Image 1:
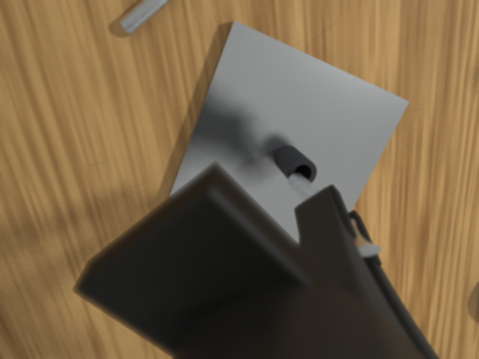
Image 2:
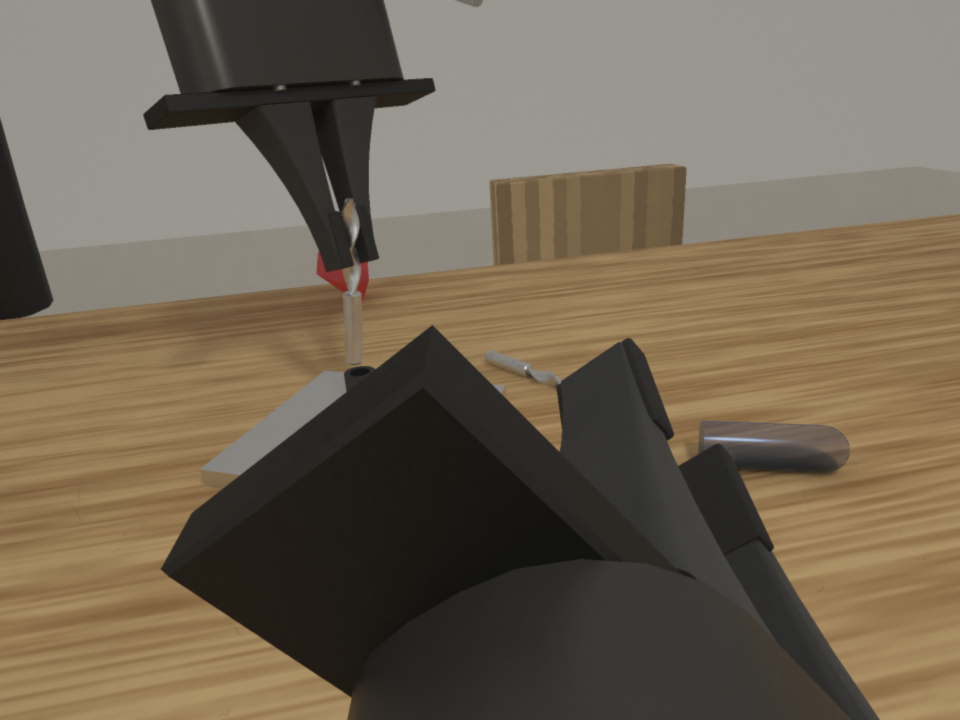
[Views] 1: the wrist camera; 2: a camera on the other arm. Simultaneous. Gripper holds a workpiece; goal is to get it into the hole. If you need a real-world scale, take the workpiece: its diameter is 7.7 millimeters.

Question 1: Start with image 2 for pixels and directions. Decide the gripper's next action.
Tilt the workpiece's back end 6° left, pivoting on its leading end. Shift the workpiece 1.7 mm right and 4.5 mm to the near side. Then slide it straight in.
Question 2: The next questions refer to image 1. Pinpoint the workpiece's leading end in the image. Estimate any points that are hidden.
[295, 181]
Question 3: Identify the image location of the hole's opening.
[302, 173]
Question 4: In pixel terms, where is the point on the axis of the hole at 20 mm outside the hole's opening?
[318, 189]
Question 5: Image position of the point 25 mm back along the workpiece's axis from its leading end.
[313, 198]
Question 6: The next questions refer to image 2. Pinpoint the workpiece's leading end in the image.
[354, 362]
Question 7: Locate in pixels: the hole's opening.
[359, 372]
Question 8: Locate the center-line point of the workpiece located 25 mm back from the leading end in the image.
[352, 307]
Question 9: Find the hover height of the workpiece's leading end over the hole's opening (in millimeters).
3.0 mm
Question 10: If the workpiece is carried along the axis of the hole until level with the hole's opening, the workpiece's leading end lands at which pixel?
[355, 368]
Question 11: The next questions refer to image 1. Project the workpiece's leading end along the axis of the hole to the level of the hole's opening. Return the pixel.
[293, 178]
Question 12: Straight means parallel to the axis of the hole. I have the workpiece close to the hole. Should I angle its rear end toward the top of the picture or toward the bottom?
Bottom
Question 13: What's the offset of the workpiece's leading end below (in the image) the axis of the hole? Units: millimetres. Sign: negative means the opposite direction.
+2.3
